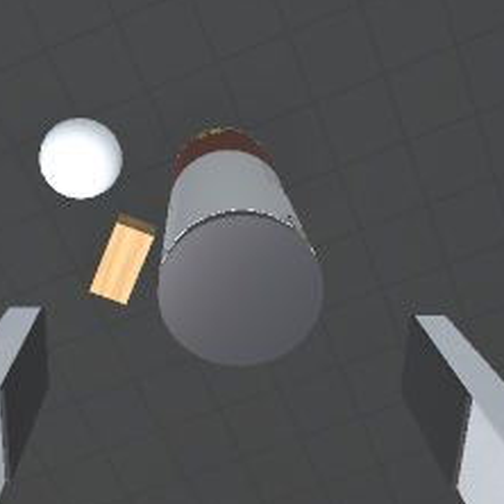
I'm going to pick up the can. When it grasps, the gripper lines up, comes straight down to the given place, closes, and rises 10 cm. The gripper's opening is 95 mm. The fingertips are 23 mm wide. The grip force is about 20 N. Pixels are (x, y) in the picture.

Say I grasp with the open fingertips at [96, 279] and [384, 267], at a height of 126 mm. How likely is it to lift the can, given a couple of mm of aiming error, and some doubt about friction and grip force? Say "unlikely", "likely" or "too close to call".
likely
